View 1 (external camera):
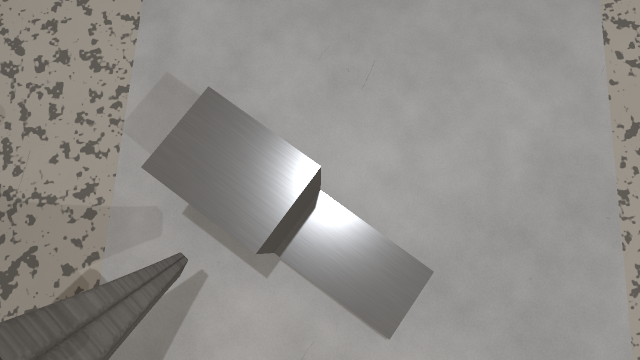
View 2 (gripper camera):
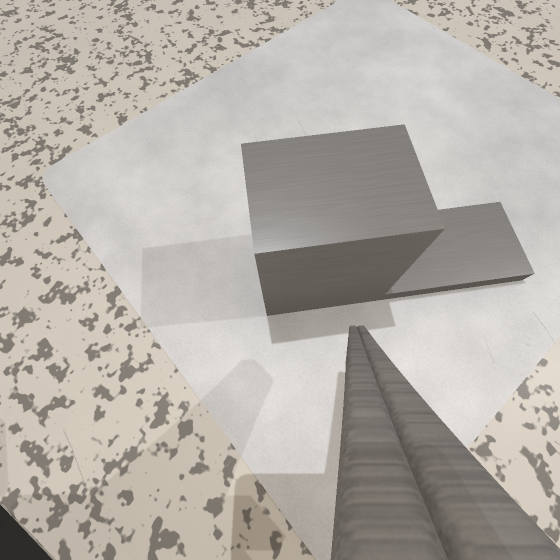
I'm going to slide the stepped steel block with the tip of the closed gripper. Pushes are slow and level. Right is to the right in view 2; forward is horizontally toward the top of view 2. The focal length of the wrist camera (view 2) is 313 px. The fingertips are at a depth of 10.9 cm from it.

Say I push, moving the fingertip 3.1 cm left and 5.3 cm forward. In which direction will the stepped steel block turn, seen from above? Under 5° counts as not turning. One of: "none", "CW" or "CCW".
CW

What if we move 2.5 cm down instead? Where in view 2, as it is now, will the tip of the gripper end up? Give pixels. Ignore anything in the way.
(342, 354)

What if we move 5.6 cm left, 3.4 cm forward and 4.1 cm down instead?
(222, 291)

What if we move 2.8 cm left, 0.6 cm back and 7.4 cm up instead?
(256, 282)

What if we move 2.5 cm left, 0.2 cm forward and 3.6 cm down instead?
(284, 354)

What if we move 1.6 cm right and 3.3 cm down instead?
(374, 356)

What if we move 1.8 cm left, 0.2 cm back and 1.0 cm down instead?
(301, 354)
